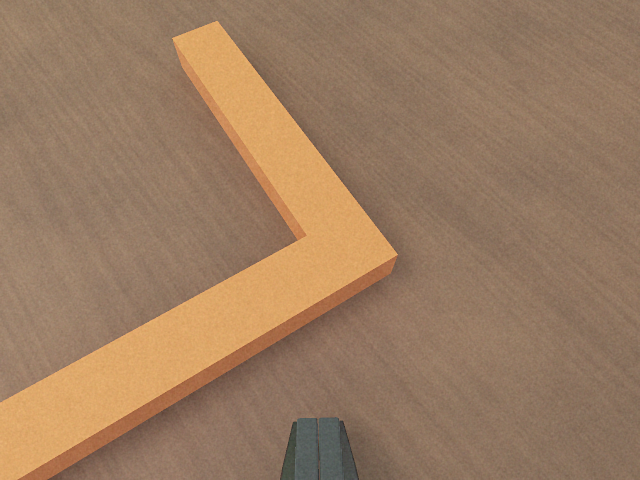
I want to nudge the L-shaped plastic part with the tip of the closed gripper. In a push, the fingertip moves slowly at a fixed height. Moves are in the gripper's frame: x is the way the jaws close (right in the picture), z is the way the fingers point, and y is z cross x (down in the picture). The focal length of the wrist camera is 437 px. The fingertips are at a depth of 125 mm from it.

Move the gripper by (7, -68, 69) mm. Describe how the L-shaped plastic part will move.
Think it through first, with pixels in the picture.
The push goes from (318, 441) to (331, 166).
In the picture, it goes mostly up.
The center of mass is at (232, 227).
The push's line passes right of the center of mass.
Pushing up, right of the center of mass, turns it counterclockwise.
Answer: It slides, and turns counterclockwise by about 25° (seen from above).

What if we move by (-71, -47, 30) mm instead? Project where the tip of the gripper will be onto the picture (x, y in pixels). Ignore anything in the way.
(89, 256)

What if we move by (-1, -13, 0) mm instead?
(312, 404)
